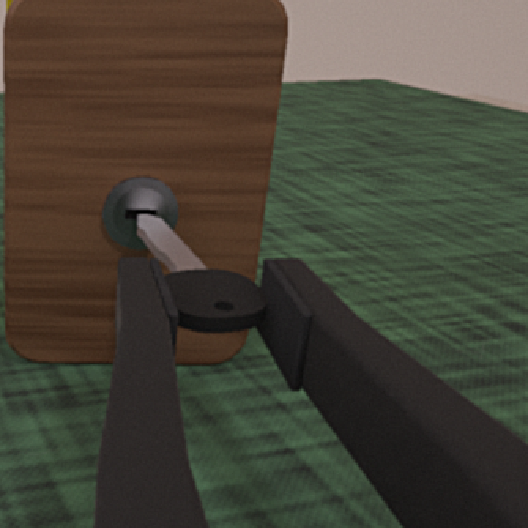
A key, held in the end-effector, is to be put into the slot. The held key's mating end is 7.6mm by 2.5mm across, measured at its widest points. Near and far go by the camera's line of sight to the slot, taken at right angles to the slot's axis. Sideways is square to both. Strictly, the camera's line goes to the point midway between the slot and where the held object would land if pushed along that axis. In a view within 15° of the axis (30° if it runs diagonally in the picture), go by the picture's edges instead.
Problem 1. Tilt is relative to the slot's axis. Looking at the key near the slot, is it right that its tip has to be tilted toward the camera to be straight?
No

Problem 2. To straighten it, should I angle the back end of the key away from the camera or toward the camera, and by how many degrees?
Toward the camera, 9 degrees

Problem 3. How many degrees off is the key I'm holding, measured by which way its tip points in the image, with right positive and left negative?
-10°

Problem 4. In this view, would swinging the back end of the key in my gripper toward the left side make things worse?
No

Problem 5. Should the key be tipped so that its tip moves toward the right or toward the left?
Its tip should move toward the right.

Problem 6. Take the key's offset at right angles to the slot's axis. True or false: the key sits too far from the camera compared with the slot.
True

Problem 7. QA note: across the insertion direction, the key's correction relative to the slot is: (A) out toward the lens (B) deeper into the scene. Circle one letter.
A

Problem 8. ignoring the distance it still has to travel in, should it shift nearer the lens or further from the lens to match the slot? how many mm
nearer the lens, 1 mm
